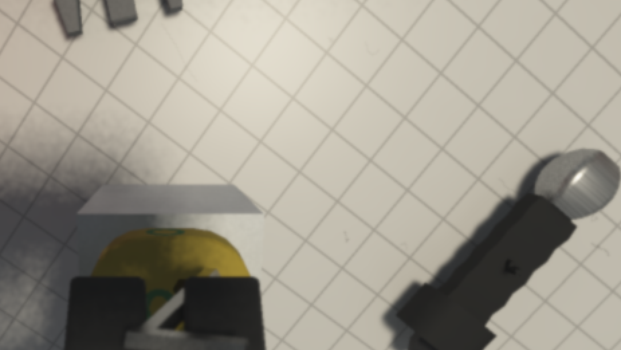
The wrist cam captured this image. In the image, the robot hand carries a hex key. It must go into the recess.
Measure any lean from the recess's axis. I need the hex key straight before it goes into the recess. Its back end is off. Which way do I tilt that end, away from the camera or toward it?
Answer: Away from the camera.
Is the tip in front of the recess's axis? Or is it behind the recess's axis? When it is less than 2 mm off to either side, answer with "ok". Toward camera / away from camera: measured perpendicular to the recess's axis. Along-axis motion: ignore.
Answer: in front
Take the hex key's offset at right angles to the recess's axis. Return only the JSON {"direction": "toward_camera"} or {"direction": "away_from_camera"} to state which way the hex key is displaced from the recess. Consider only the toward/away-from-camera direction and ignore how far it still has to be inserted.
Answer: {"direction": "toward_camera"}
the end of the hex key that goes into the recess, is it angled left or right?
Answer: right
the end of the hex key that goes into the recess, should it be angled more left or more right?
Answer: left
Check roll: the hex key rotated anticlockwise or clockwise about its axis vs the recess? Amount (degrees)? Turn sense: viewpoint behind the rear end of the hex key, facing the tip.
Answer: 0°
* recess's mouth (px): [184, 289]
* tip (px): [211, 277]
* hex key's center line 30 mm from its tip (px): [154, 334]
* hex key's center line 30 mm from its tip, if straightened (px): [230, 342]
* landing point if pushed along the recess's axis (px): [209, 269]
